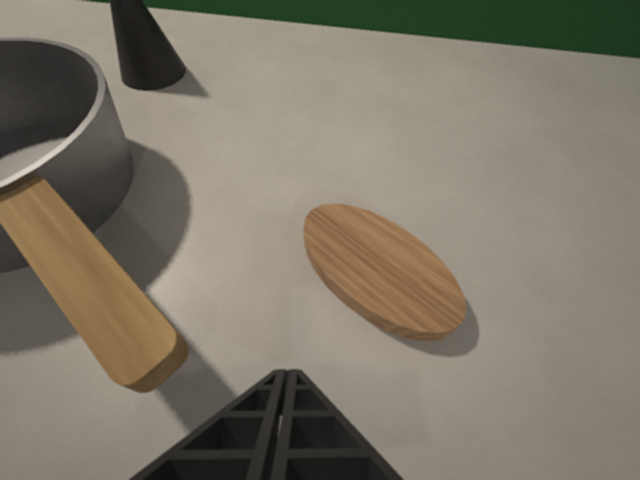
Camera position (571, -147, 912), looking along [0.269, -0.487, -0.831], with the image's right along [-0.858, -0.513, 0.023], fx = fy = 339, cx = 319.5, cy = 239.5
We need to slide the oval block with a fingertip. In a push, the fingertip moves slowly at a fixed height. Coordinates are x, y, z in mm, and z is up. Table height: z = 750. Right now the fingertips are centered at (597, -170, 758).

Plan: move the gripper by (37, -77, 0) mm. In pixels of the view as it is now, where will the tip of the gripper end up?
(309, 218)

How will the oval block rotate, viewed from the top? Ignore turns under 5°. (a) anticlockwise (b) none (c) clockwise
c

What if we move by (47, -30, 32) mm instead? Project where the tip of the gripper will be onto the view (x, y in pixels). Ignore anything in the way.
(232, 236)
